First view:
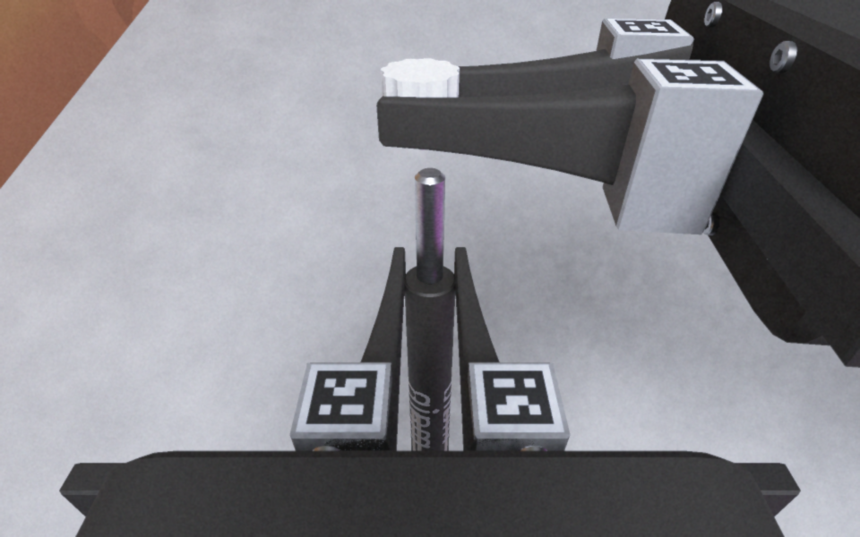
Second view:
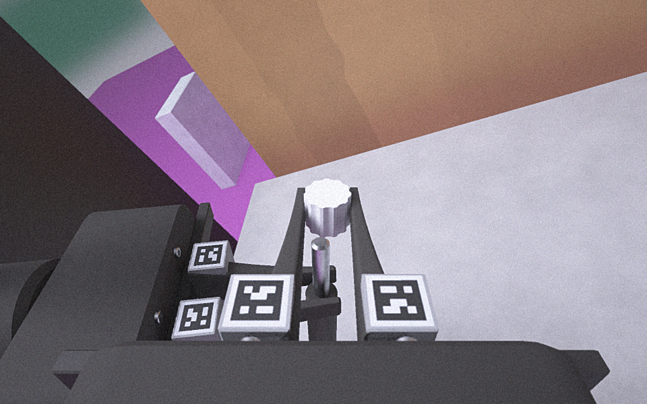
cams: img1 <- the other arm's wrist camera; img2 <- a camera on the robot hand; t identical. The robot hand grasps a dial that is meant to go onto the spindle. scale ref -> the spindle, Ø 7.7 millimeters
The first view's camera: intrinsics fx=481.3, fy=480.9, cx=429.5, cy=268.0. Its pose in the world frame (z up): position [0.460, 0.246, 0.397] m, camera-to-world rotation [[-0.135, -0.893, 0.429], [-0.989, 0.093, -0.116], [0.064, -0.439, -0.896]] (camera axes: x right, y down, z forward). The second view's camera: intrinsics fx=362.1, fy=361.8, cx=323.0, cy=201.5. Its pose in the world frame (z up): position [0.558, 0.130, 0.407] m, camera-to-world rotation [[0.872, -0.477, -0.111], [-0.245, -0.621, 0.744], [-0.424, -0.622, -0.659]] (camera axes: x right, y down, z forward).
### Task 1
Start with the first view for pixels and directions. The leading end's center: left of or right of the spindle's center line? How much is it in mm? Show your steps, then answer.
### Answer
Leading end at (421, 133), spindle at (430, 172)
Gap along the axis ≈ 8.7 mm
Pushed straight on, it lands at (421, 166)
Its miss has a component of 8.4 px left
Scale that way ≈ 4.0 px/mm
Offset = 8.4 / 4.0 = 2.1 mm
So: Left, 2.1 mm
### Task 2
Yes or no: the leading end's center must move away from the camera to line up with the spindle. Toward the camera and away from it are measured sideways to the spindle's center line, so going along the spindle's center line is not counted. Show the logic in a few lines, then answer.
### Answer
The first view: leading end at (421, 133), spindle at (430, 172)
The second view: leading end at (327, 222), spindle at (320, 241)
Let g be the gap along the axis, d the offset away from the first view's camera, and s the offset to the right in the first view
s ≈ -2.1 mm
In the first view it looks 9.2 mm out along the axis: 0.89 g + 0.46 d = 9.2
In the second view it looks 3.1 mm across the axis (right is positive): 1.0 d + 0.08 s = 3.1
Solving: g = 8.6 mm, d = 3.3 mm
So: No
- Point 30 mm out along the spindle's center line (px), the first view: (430, 42)
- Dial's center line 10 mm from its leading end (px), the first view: (420, 92)
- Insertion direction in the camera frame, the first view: [0.00, 0.78, 0.63]
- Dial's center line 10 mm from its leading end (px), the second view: (327, 202)
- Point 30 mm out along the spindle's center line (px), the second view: (318, 182)
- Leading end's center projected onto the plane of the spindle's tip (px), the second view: (327, 237)
